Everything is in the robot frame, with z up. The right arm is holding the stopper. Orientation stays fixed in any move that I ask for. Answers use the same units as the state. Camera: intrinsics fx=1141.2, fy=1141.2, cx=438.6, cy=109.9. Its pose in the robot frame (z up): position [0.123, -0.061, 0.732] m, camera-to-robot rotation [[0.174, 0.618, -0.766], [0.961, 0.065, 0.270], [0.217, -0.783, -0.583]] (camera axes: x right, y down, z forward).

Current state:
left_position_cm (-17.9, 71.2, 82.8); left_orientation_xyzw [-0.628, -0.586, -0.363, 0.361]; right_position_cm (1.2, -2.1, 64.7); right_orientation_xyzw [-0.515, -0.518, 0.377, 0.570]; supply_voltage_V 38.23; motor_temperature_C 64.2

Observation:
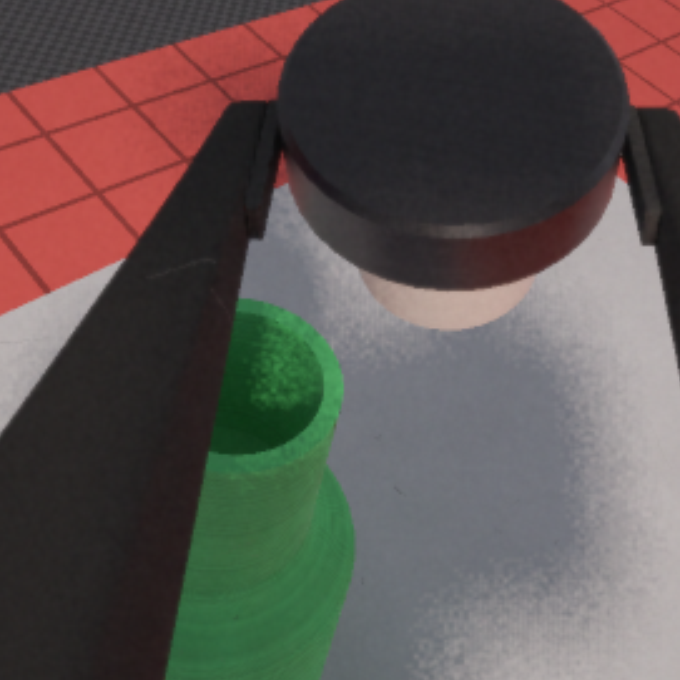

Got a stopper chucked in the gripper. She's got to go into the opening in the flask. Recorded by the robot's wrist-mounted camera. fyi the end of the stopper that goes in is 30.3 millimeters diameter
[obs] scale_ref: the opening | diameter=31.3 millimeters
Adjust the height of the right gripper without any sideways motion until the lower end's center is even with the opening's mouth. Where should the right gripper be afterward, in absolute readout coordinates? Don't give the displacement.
(1.2, -2.1, 59.8)
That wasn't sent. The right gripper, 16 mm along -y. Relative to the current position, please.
(0.0, -1.6, 0.0)
